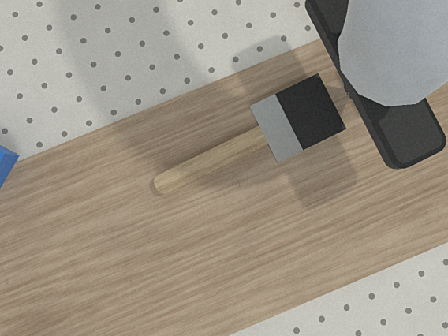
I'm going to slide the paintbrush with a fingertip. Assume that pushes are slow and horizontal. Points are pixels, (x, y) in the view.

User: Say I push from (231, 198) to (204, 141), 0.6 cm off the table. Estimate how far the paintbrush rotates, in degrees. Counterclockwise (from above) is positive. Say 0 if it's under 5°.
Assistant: -20
